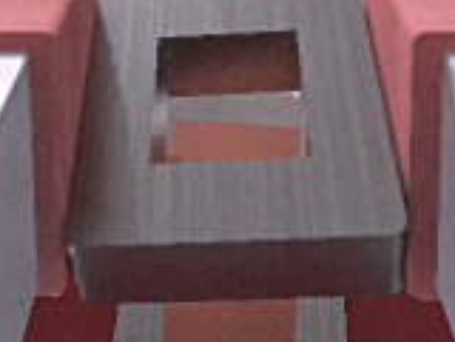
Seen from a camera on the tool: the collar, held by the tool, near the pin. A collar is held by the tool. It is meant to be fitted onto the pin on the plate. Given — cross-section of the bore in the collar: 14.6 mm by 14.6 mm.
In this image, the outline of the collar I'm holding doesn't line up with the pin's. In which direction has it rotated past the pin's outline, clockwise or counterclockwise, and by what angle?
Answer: Counterclockwise, 4°.
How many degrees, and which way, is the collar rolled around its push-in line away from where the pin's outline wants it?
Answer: 4° counterclockwise.
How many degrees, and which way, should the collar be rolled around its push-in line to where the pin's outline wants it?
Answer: 4° clockwise.
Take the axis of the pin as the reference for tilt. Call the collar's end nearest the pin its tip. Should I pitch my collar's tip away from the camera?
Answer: No.
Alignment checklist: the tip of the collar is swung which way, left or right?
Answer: right
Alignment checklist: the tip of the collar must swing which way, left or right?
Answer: left
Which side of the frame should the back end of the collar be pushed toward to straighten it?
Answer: Right
